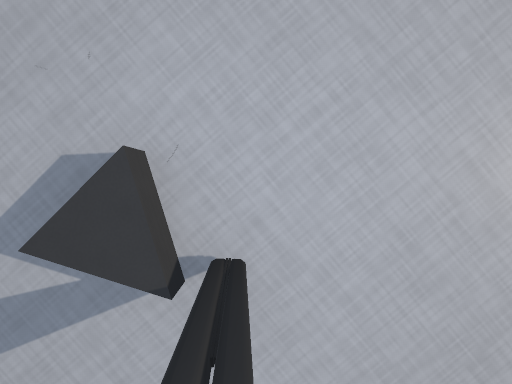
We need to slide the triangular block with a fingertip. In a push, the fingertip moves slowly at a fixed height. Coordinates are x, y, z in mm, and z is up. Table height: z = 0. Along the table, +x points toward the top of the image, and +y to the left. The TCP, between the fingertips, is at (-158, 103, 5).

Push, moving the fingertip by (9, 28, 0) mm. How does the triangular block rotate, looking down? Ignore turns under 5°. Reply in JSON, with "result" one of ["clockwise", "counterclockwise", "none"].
{"result": "clockwise"}

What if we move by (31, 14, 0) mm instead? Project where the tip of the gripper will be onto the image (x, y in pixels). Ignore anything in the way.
(191, 179)
